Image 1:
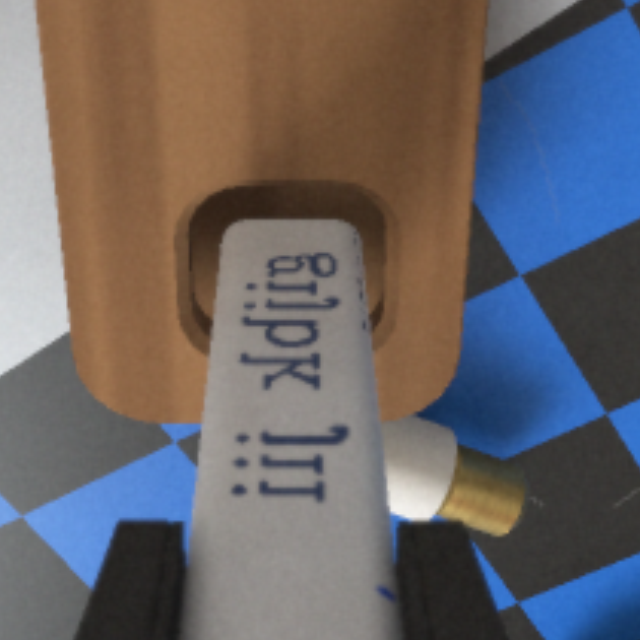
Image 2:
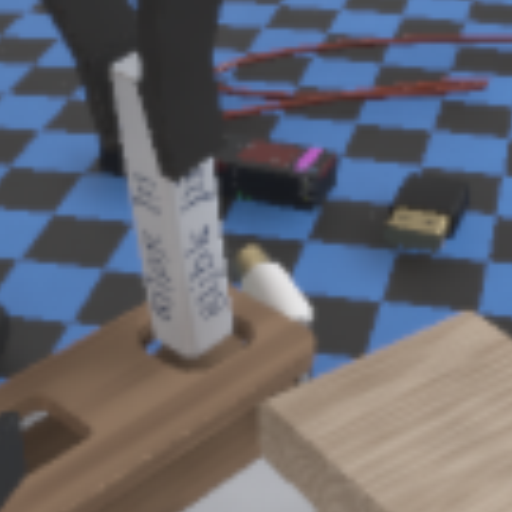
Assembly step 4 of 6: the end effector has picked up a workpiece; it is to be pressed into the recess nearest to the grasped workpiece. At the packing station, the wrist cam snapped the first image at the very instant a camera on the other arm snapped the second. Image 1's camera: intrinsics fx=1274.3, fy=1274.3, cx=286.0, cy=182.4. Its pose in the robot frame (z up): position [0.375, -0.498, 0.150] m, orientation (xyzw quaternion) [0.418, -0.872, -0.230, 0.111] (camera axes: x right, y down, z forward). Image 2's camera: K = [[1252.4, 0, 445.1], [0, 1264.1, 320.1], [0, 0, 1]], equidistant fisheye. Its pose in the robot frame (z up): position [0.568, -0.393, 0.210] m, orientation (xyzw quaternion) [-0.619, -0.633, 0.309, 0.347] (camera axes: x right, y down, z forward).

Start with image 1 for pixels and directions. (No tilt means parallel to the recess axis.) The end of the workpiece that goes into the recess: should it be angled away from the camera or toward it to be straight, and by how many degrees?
Toward the camera, 5°

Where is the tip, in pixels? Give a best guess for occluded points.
(291, 279)

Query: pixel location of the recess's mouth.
(287, 277)

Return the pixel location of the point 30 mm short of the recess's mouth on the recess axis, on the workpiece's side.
(288, 446)

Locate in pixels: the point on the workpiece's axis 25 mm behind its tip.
(291, 398)

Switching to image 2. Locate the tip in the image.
(193, 332)

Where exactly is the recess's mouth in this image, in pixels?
(196, 335)

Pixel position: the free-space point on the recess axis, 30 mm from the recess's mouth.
(189, 234)

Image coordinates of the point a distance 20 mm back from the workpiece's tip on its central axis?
(184, 269)

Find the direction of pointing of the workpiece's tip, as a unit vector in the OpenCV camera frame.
[0.00, 0.78, 0.63]

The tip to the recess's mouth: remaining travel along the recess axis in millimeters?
0.9 mm

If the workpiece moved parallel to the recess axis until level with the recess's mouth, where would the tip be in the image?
(193, 335)

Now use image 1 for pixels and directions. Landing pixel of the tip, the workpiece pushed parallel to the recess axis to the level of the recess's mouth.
(291, 275)

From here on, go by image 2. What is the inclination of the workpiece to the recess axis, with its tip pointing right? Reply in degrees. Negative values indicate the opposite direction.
4

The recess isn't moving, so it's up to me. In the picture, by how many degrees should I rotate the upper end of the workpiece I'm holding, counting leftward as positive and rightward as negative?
-4°
